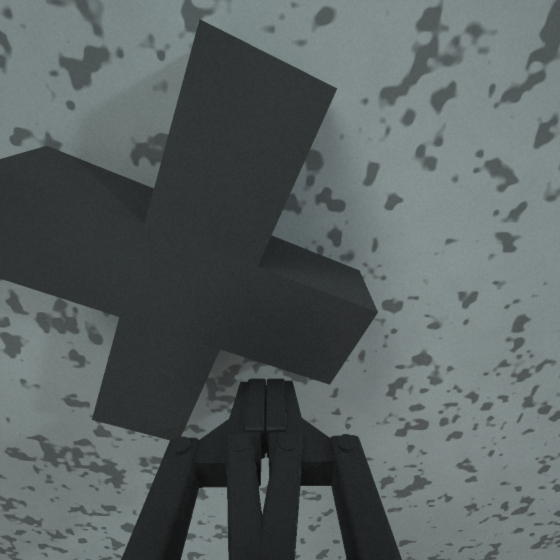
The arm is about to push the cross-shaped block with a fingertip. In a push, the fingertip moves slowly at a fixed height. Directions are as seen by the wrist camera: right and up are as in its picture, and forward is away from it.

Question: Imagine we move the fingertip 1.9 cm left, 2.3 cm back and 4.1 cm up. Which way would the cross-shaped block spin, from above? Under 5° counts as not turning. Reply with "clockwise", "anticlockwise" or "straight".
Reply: straight

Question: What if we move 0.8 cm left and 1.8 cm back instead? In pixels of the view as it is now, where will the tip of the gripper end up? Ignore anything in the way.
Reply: [234, 412]

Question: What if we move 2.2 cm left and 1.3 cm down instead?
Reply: [199, 432]

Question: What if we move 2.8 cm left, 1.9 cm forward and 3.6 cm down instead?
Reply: [194, 472]
